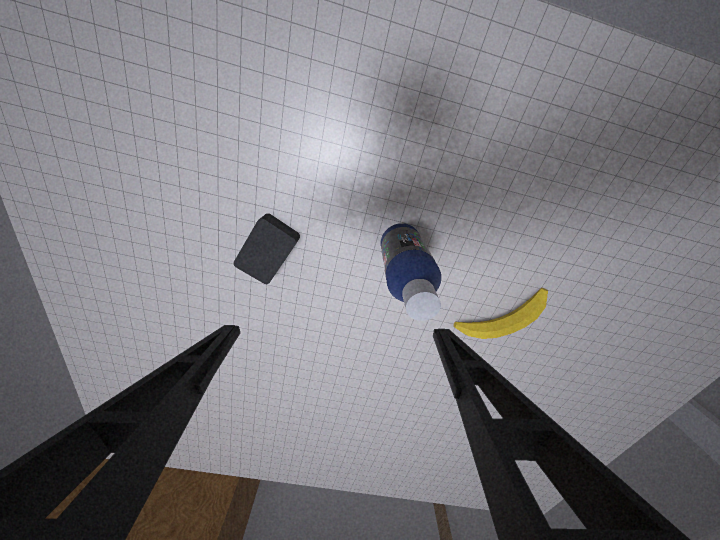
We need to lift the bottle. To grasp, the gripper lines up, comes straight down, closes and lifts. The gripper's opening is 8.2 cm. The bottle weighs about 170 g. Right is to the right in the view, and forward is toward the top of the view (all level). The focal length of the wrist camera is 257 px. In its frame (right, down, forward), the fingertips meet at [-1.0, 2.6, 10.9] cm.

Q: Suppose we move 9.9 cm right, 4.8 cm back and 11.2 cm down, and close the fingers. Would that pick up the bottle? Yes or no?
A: No

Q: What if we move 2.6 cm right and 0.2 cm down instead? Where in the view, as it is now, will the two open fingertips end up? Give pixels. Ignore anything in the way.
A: [303, 325] and [493, 328]

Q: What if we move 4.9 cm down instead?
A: [275, 274] and [413, 276]
